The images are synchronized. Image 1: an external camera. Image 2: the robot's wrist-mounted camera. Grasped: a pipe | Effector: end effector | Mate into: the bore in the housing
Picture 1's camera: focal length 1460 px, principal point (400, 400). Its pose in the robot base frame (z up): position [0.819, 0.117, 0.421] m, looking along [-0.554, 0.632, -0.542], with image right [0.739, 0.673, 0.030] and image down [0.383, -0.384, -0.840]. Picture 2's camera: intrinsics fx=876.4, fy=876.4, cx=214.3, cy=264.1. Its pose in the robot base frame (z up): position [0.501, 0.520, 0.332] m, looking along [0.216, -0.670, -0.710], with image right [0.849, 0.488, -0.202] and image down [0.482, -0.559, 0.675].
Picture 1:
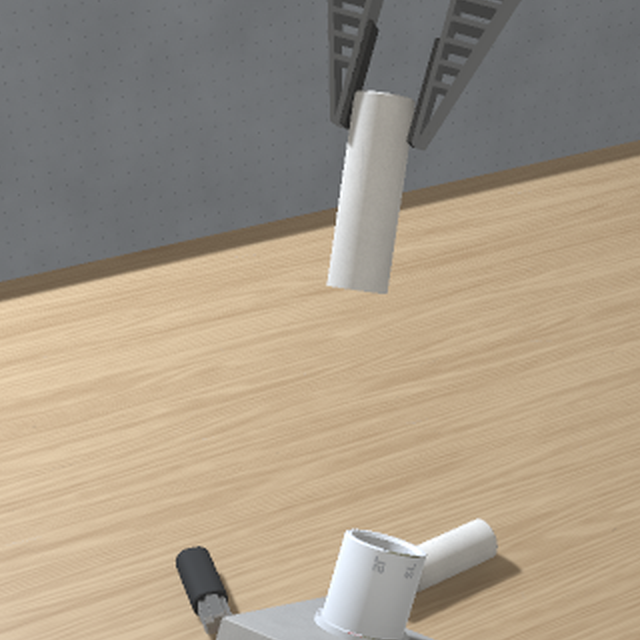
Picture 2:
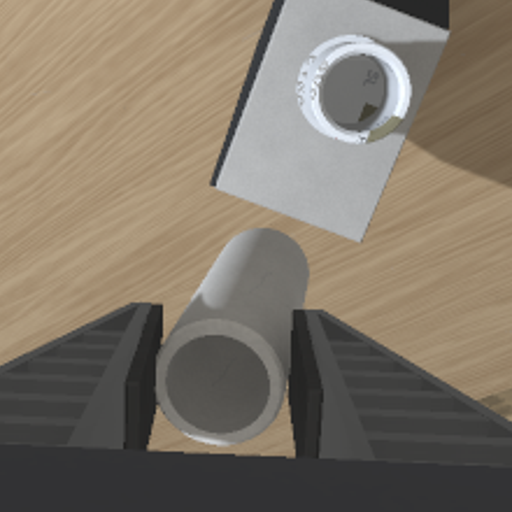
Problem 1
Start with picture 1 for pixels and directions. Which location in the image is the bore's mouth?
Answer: (386, 542)

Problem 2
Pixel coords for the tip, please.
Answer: (357, 289)

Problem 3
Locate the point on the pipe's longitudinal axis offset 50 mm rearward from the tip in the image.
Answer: (380, 127)

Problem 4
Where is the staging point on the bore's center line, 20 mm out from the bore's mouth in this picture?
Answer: (402, 485)

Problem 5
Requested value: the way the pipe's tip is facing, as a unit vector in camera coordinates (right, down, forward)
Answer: [-0.15, 0.99, 0.09]

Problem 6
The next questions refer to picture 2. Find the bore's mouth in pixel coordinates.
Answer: (361, 93)

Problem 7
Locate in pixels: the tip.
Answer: (262, 272)

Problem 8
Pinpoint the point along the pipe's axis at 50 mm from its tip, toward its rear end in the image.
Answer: (227, 360)

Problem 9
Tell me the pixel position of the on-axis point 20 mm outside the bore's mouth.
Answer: (371, 98)

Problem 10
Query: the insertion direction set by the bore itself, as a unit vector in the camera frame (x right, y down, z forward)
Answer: [0.03, -0.25, 0.97]

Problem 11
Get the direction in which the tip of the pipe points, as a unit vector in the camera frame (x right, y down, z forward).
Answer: [0.16, -0.25, 0.95]

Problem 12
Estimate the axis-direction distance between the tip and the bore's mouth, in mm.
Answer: 78.7 mm

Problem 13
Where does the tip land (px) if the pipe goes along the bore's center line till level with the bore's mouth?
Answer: (256, 203)

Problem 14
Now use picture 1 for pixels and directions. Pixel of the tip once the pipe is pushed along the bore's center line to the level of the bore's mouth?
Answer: (288, 532)

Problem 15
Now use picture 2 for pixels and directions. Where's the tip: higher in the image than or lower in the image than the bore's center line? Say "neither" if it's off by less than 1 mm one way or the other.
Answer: lower

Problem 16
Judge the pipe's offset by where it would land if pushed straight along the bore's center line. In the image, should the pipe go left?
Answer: No

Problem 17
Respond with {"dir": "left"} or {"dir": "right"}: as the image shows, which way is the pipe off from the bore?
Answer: {"dir": "left"}

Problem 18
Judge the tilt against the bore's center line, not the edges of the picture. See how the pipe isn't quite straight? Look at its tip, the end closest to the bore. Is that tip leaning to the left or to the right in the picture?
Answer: Right

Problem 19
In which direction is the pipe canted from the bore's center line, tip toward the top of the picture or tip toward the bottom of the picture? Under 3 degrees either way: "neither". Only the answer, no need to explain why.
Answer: neither

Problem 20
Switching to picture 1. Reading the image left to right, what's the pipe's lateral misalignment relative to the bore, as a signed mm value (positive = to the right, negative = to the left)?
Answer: -31.2 mm

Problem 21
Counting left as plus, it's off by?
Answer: 31.2 mm
